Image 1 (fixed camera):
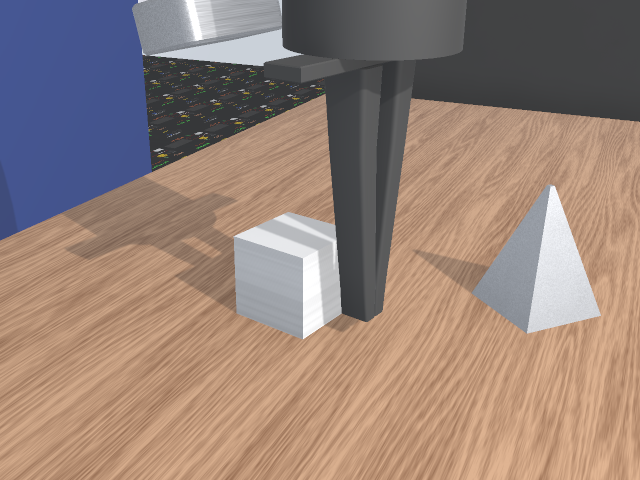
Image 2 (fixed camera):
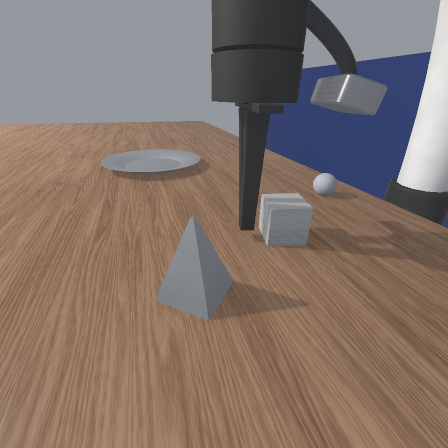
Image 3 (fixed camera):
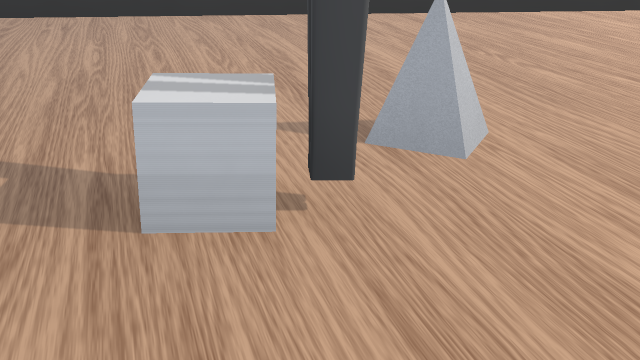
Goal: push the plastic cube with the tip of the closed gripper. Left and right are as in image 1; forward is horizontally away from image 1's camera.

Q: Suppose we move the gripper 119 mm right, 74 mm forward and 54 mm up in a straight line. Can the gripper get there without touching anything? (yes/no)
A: yes
